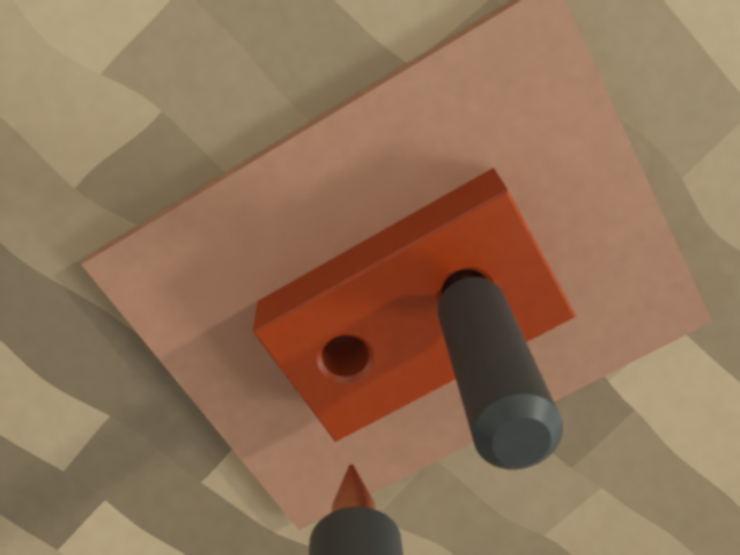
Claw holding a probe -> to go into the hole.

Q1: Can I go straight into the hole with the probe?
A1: Yes. It's lined up and straight, so slide it straight in.

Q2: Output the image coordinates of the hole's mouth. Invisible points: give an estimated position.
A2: (345,358)

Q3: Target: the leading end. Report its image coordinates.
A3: (351,466)

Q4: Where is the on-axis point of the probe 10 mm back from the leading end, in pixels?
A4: (353,516)

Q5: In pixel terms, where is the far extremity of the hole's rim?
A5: (346,379)

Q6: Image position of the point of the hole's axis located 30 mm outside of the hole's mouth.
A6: (351,467)

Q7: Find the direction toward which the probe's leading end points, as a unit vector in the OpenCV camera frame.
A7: [-0.05, -0.41, 0.91]

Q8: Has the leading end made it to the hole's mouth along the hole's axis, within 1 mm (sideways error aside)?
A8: no

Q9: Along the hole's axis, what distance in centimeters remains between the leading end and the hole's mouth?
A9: 3.07 cm

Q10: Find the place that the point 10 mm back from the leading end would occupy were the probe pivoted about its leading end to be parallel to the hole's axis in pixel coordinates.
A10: (353,516)

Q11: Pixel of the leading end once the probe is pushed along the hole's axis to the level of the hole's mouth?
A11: (345,354)

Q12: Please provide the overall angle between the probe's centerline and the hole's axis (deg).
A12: 0 degrees
